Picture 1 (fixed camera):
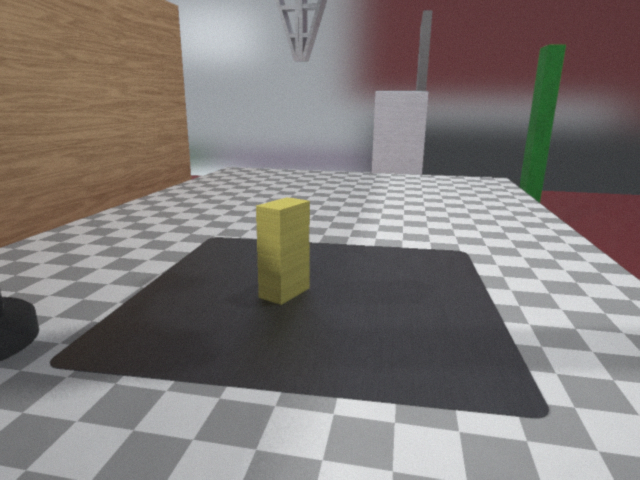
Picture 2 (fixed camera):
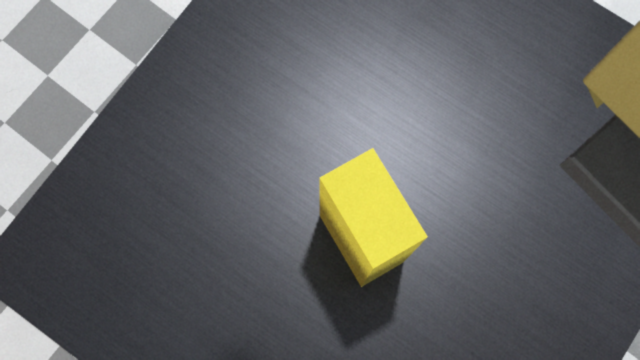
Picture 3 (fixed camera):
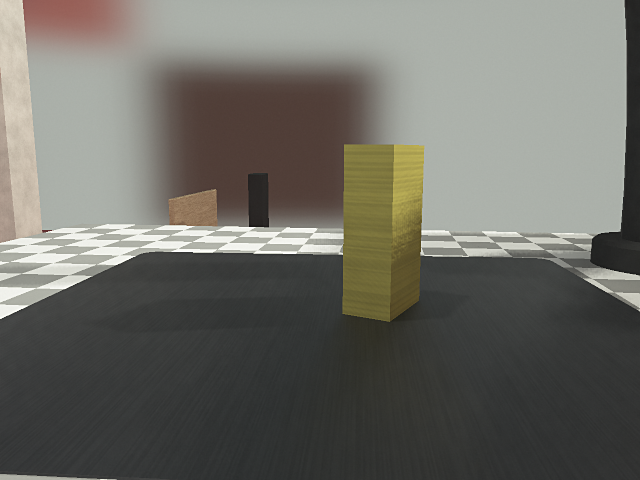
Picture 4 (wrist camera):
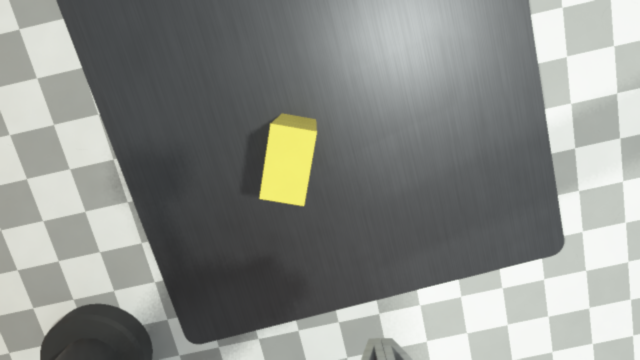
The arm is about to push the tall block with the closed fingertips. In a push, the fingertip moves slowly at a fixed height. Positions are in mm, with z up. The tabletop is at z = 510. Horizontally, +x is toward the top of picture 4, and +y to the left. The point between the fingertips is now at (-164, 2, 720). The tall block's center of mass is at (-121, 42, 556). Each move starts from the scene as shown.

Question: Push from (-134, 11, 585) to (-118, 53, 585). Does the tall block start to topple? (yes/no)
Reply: yes

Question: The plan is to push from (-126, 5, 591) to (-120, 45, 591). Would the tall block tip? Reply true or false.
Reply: true

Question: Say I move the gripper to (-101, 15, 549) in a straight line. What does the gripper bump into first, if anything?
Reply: The tall block

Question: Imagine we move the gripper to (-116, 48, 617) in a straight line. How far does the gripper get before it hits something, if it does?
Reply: All the way

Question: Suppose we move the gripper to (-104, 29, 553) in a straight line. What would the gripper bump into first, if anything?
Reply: The tall block
